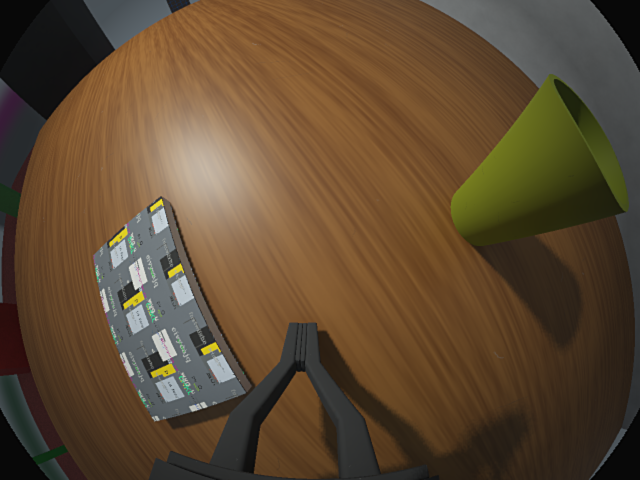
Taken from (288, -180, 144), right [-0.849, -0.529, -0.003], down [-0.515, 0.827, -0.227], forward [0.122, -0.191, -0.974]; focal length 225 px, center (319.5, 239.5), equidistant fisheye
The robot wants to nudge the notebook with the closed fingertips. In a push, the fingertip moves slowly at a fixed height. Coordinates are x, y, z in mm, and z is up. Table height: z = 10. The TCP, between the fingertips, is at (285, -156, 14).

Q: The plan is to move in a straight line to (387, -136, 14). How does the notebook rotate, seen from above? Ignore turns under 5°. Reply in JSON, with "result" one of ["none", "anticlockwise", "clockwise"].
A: {"result": "anticlockwise"}
